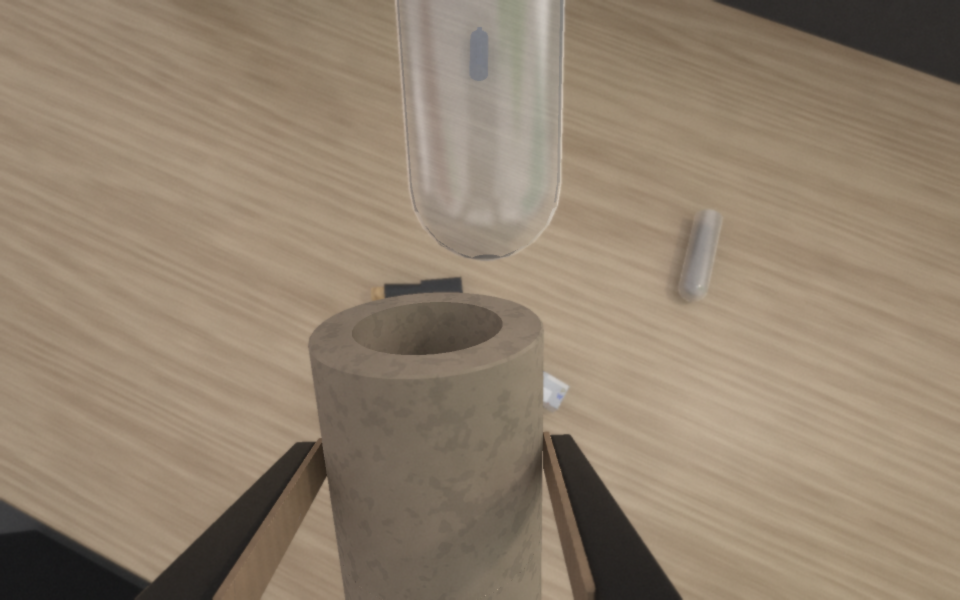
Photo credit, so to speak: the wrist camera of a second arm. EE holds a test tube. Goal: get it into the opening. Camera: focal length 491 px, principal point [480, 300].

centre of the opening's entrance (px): [428, 324]
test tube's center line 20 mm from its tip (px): [483, 123]
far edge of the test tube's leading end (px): [485, 254]
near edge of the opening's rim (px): [424, 354]
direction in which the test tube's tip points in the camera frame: [0.03, 0.95, 0.30]
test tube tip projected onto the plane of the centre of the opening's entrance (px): [488, 321]
